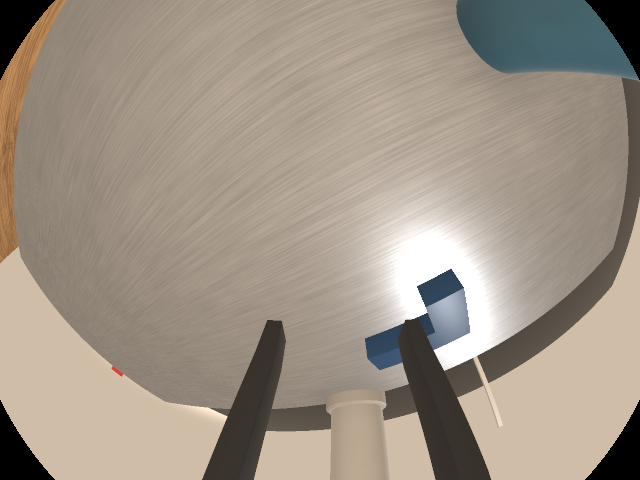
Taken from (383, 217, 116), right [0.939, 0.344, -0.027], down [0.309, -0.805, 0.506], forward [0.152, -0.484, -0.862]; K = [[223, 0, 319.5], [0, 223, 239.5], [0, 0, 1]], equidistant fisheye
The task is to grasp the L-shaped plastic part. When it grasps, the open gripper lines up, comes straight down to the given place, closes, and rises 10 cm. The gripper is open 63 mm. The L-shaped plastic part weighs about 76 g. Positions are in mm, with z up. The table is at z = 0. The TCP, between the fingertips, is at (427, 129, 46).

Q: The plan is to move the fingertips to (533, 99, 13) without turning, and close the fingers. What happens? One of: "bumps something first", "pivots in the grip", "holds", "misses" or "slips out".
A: bumps something first

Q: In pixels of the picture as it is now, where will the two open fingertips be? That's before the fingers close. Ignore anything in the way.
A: (402, 342) and (461, 334)

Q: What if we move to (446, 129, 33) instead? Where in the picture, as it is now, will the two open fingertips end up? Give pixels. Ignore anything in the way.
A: (319, 321) and (420, 317)

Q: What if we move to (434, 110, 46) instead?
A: (287, 351) and (392, 350)

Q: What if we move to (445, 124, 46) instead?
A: (313, 344) and (419, 339)

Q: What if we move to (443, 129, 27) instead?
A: (315, 312) and (414, 310)
